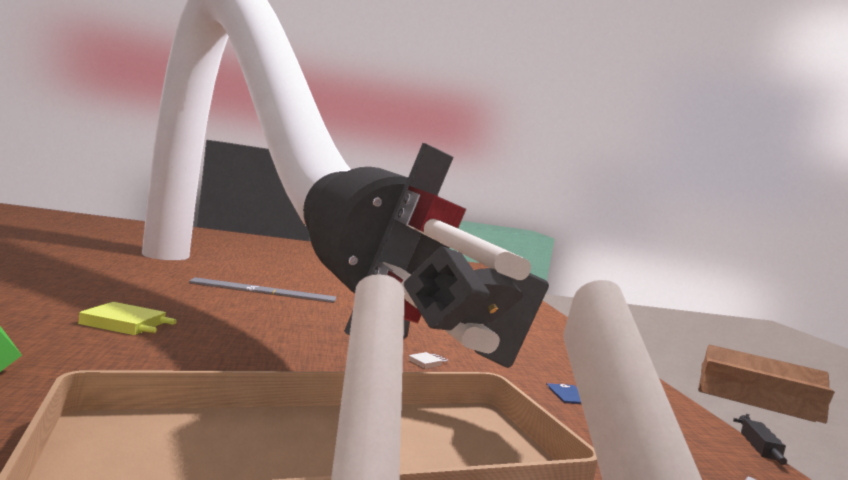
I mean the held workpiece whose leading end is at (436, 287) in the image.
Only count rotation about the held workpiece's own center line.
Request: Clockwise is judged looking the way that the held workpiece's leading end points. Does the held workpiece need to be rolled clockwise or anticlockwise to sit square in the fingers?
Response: clockwise
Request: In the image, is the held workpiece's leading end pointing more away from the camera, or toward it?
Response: toward
